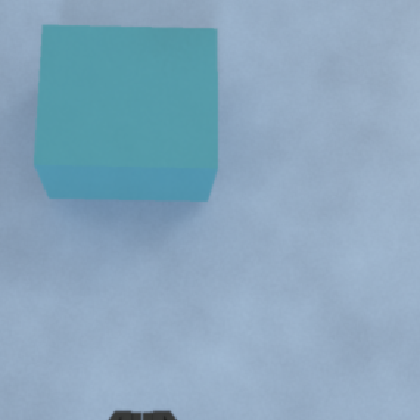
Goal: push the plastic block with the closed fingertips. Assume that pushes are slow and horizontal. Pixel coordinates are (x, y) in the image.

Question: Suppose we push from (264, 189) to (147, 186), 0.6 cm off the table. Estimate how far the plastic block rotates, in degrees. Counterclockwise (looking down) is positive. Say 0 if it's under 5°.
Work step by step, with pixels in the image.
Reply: In the image, it goes mostly left.
The center of mass is at (129, 117). Projected to the push's height, it's at (129, 130).
The push's line passes below the center of mass.
Pushing left, below the center of mass, turns it clockwise.
Answer: -32
